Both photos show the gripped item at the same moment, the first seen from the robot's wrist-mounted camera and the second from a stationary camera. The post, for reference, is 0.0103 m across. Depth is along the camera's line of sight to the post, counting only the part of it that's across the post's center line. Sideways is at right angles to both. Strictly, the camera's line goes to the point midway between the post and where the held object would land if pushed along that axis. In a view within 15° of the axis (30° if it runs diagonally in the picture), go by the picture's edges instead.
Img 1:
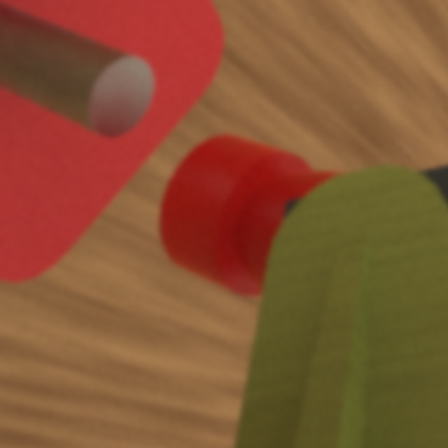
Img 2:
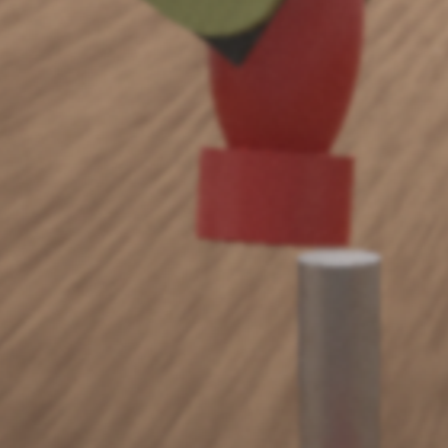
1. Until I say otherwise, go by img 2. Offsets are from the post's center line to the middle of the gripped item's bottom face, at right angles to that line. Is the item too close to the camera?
Yes.
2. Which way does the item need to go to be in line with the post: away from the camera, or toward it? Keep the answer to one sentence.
It needs to go away from the camera.
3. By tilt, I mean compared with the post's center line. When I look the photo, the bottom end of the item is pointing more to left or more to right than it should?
left
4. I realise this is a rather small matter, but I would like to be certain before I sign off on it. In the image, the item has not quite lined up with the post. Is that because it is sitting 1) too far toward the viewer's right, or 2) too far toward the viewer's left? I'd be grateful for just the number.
2
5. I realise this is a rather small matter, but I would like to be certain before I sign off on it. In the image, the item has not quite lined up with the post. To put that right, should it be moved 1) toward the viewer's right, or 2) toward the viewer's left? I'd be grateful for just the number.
1
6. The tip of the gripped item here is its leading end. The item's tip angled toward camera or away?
toward
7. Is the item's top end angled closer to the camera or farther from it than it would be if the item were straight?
It's angled farther from the camera.
